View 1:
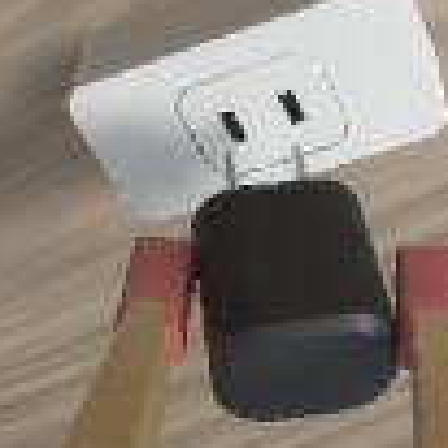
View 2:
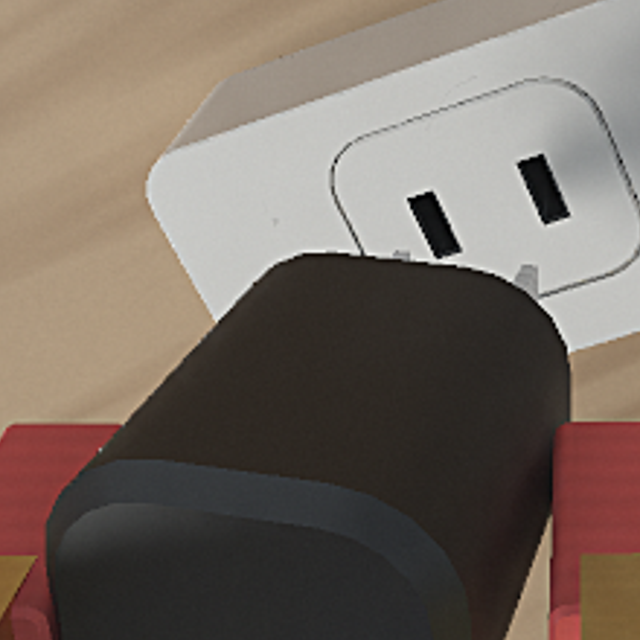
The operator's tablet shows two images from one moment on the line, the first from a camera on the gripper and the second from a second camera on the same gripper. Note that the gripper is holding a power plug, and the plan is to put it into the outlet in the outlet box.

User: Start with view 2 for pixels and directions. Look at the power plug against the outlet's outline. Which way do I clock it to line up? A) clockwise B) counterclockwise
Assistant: B
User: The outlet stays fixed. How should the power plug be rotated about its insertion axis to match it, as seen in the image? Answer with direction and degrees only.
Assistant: counterclockwise 21.8 degrees
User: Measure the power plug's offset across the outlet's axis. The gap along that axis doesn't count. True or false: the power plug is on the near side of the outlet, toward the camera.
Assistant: False
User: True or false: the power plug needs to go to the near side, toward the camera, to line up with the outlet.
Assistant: True
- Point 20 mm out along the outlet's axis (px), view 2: (463, 308)
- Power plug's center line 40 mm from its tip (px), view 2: (306, 549)
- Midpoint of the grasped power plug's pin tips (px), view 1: (262, 160)
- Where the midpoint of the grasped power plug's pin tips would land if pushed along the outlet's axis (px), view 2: (485, 214)
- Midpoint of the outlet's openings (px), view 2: (488, 207)
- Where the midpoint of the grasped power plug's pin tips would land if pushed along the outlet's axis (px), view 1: (264, 114)
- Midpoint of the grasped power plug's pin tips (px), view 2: (467, 285)
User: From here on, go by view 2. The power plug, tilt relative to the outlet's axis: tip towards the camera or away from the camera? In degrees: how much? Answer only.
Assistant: Away, 1.0°
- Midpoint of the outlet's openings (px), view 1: (262, 117)
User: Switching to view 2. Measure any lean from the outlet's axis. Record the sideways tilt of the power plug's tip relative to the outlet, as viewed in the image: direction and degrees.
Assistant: Right, 9.2°
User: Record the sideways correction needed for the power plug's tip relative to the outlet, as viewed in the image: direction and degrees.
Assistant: Left, 9.2°
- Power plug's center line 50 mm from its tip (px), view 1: (308, 377)
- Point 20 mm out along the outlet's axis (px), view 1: (259, 182)
